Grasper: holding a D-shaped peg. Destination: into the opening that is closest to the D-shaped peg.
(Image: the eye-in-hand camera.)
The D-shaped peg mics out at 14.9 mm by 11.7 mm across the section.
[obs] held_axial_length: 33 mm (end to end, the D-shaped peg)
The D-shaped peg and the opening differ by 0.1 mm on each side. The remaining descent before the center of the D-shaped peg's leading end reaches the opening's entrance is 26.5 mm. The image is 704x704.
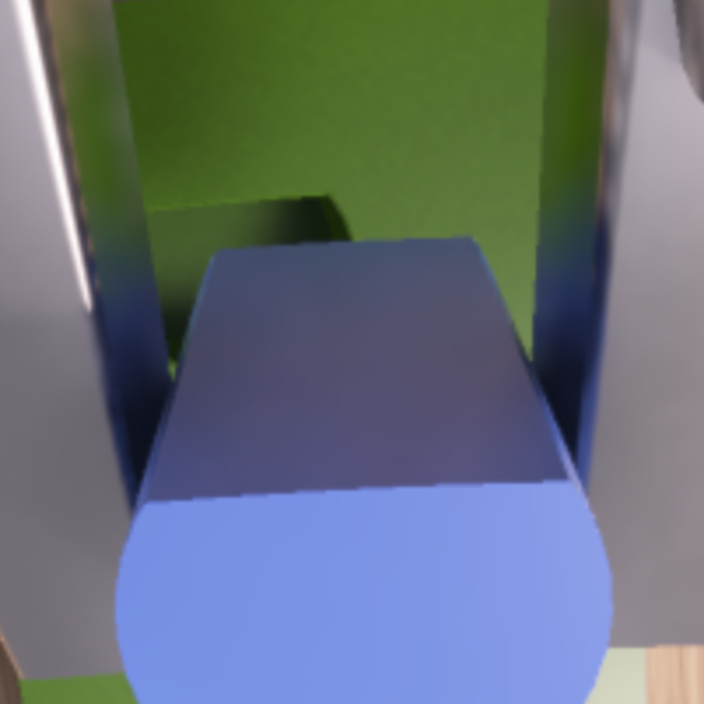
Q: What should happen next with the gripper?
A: Tilt the D-shaped peg's tail end 6° right and 8° up in the image, pivoting on its tip. Shift the D-shaped peg 4 mm left. Then slide it straight in.
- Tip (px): [348, 324]
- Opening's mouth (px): [237, 267]
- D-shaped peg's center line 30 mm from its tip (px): [362, 575]
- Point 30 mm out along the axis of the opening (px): [276, 325]
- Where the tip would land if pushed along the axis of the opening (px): [296, 273]
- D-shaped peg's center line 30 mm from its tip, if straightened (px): [473, 449]
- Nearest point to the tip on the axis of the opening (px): [270, 316]
